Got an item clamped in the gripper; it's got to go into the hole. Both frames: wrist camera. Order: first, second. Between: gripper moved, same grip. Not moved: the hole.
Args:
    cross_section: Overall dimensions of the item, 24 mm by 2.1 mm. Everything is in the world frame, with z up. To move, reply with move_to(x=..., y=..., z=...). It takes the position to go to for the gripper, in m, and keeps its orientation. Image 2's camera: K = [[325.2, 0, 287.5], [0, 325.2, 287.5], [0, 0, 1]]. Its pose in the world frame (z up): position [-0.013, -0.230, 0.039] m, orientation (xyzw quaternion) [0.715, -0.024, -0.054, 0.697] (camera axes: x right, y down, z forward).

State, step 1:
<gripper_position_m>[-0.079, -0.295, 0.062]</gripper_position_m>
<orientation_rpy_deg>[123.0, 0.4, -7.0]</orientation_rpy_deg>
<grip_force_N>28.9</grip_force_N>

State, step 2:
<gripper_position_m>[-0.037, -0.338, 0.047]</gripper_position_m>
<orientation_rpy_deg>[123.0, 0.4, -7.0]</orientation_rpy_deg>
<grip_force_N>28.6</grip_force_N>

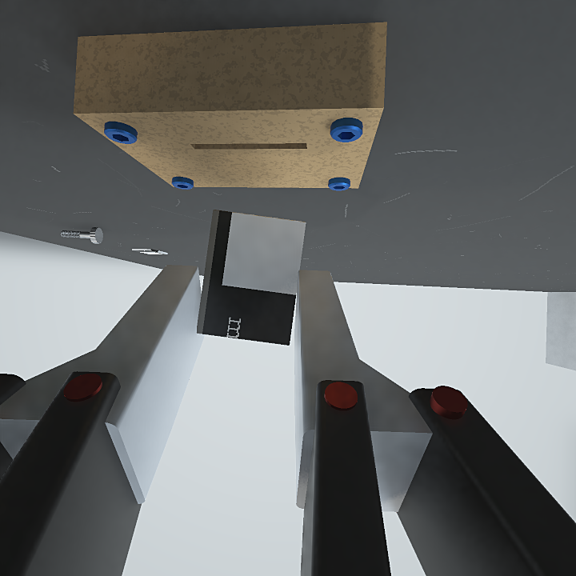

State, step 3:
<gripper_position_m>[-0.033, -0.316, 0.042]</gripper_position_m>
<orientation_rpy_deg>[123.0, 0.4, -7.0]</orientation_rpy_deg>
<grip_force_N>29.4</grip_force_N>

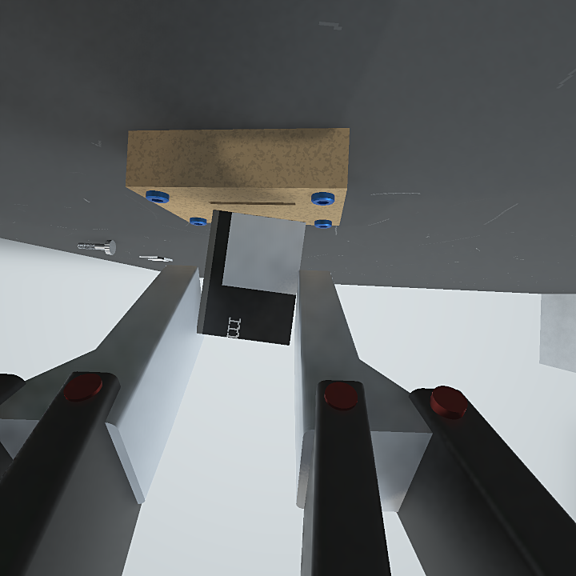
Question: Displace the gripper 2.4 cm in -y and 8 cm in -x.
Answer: move_to(x=-0.113, y=-0.340, z=0.042)
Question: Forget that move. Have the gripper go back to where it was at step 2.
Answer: move_to(x=-0.037, y=-0.338, z=0.047)
